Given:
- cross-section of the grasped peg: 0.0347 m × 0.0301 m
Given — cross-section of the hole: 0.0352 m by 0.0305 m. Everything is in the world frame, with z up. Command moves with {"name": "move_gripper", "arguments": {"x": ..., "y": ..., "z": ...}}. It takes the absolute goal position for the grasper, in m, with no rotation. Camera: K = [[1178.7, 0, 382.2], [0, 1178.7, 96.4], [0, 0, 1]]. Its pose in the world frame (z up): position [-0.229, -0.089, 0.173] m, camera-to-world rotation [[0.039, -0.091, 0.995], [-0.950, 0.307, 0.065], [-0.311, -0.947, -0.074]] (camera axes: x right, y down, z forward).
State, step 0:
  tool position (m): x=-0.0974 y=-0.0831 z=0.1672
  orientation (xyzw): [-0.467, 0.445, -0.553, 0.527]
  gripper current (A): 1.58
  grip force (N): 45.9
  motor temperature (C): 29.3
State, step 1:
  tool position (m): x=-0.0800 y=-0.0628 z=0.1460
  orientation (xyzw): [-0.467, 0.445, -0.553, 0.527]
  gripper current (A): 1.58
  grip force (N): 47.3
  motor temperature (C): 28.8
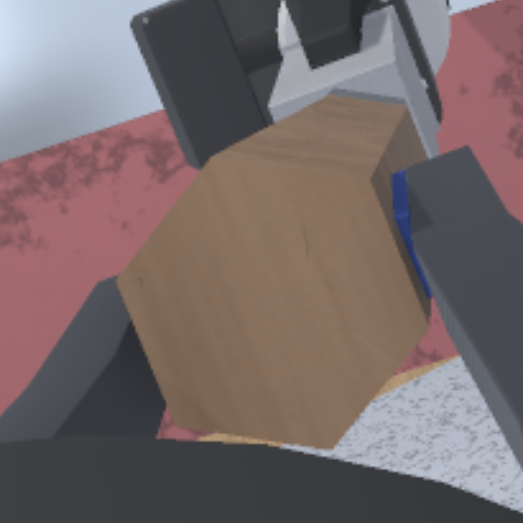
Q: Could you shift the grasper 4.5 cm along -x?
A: {"name": "move_gripper", "arguments": {"x": -0.1250, "y": -0.0628, "z": 0.1460}}
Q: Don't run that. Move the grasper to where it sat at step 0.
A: {"name": "move_gripper", "arguments": {"x": -0.0974, "y": -0.0831, "z": 0.1672}}
